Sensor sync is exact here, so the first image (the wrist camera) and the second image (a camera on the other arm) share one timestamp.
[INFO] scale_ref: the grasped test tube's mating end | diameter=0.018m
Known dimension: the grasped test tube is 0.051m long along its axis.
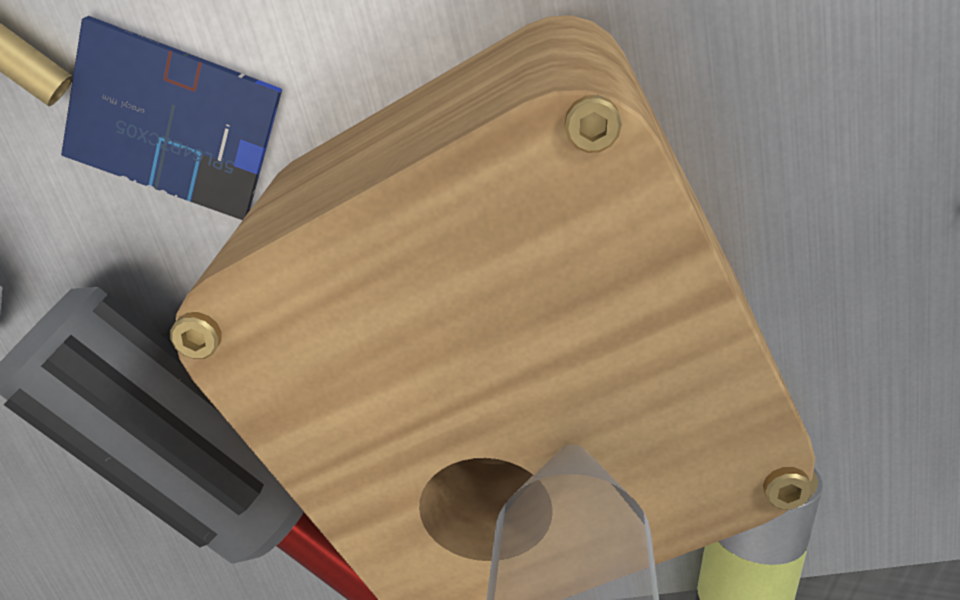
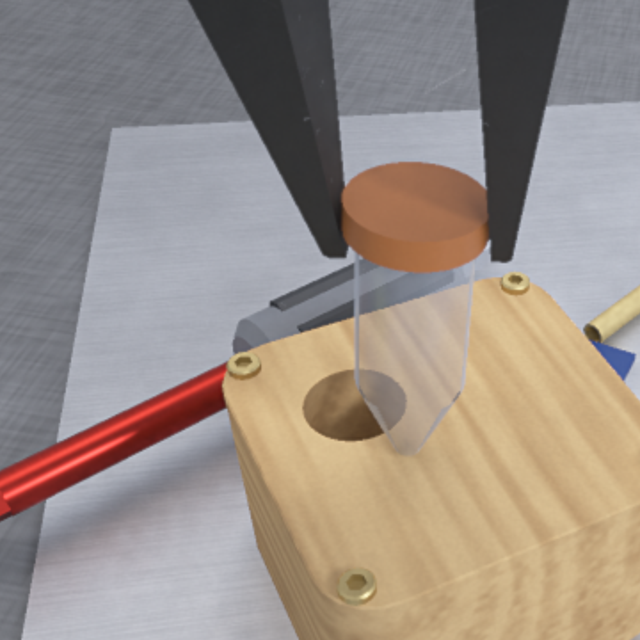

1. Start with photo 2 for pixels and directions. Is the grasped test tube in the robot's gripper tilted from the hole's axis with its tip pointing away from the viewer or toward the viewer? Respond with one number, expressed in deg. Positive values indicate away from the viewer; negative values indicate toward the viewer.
-2
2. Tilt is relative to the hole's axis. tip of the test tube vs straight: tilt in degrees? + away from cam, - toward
-2°
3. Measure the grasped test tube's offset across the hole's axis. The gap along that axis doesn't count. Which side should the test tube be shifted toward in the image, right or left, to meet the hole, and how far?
Left, 8.6 mm
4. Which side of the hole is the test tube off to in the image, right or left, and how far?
Right, 8.6 mm
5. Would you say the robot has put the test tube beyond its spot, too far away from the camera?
No
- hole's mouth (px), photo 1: (485, 511)
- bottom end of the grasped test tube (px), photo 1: (572, 459)
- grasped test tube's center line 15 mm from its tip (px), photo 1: (572, 532)
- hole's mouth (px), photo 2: (355, 404)
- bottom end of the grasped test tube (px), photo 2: (407, 446)
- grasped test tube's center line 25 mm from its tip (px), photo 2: (412, 336)
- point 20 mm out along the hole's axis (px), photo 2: (346, 321)
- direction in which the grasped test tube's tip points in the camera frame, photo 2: [-0.13, 0.76, 0.64]
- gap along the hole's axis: 1.8 mm
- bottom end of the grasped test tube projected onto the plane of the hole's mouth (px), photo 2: (408, 453)
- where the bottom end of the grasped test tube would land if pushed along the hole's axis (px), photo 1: (572, 450)
